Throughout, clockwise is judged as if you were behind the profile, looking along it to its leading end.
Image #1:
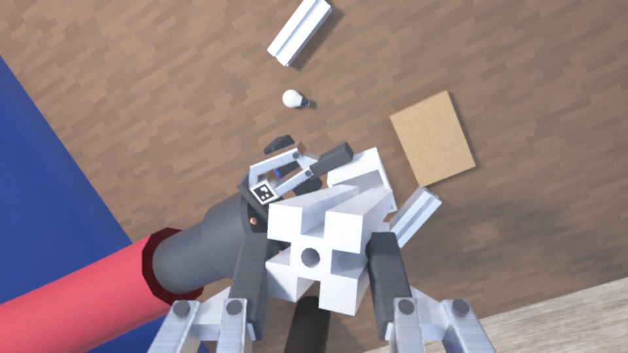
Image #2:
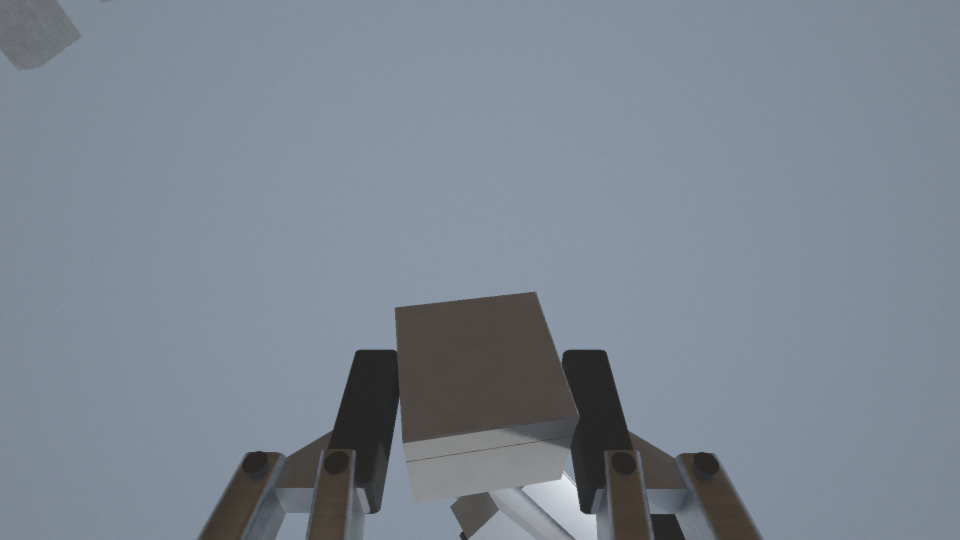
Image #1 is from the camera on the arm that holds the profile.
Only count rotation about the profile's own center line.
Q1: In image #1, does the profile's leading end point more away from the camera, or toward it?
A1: Away
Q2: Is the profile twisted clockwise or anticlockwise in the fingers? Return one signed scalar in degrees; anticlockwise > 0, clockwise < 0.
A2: -5
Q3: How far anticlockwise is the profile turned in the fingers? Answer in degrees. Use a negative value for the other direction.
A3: -5
